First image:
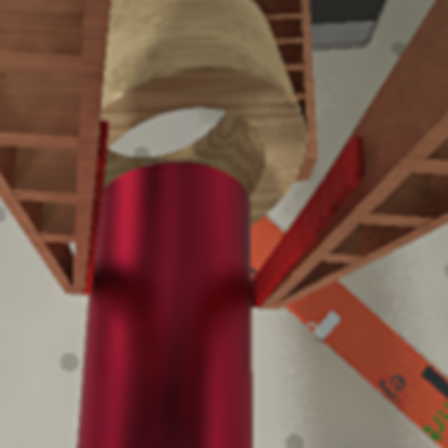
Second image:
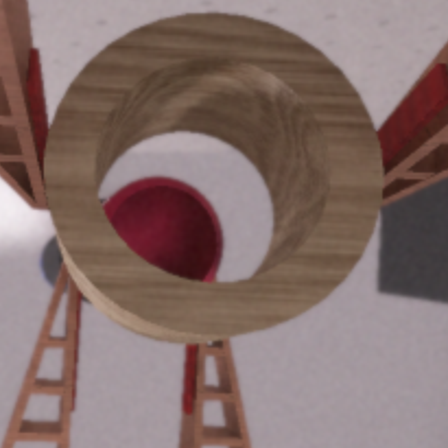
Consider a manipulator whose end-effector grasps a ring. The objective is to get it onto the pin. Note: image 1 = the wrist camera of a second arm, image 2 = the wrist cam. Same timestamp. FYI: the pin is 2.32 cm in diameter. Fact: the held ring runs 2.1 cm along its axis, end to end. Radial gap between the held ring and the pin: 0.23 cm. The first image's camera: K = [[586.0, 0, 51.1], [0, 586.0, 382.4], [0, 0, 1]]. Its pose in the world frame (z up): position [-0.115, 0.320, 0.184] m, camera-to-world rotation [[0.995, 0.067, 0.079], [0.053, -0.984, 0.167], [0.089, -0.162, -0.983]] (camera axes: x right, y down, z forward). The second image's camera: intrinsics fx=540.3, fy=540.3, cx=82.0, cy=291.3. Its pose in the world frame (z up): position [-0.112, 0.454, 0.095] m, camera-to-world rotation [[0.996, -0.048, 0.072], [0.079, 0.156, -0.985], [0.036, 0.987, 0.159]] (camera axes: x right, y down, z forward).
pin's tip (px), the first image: (171, 200)
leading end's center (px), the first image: (176, 182)
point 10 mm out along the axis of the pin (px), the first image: (172, 146)
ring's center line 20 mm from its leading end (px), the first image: (159, 98)
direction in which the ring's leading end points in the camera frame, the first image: [0.06, 0.89, -0.44]
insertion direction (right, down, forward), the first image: [-0.09, 0.95, -0.29]
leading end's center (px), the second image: (183, 216)
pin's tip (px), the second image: (162, 243)
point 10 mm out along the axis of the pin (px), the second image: (180, 239)
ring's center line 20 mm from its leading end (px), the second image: (210, 169)
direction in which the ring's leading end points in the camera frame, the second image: [0.02, 0.14, 0.99]
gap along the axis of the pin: 6.3 mm
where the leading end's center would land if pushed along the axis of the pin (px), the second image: (172, 220)
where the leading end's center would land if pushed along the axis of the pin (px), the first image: (175, 215)
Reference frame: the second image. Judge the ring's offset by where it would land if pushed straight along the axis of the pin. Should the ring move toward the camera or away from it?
toward
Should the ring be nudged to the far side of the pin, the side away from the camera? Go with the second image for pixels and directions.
No
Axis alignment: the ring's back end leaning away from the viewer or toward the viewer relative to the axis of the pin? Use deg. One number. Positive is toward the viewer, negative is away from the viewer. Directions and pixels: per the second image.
5
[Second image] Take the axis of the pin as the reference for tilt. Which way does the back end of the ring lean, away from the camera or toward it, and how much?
Toward the camera, 5 degrees.
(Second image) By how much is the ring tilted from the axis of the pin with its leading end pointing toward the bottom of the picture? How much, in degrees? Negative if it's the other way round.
12
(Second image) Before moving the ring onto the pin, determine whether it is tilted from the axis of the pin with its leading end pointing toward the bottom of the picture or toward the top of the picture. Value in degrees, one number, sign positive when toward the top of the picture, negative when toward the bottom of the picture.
-12
